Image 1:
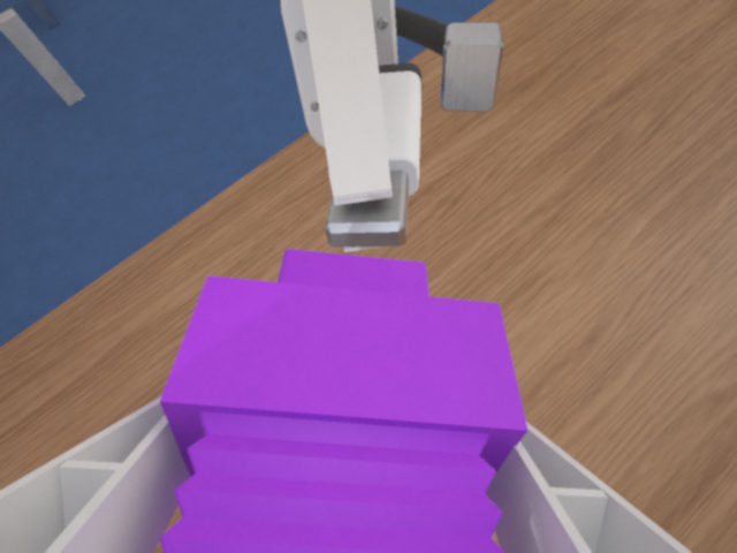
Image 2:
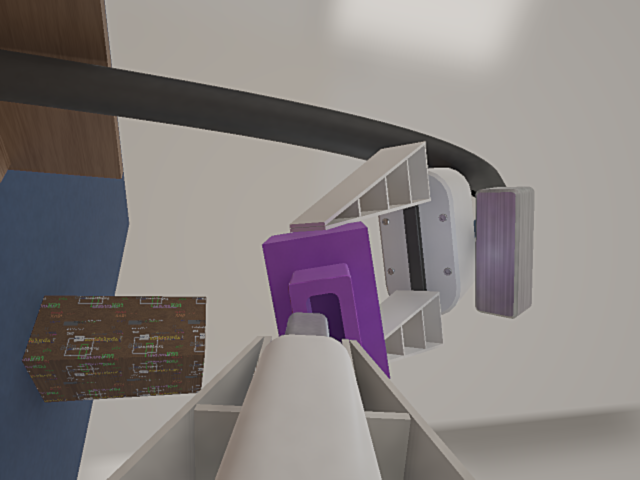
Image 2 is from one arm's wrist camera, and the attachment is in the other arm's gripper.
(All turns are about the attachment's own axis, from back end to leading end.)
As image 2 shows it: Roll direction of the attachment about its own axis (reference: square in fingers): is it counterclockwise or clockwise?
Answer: counterclockwise
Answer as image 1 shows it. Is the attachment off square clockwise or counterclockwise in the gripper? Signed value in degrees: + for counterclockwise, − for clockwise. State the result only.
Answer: -2
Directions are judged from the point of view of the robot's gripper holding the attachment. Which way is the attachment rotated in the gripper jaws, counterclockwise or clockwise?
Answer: clockwise
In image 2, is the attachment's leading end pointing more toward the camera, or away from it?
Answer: toward
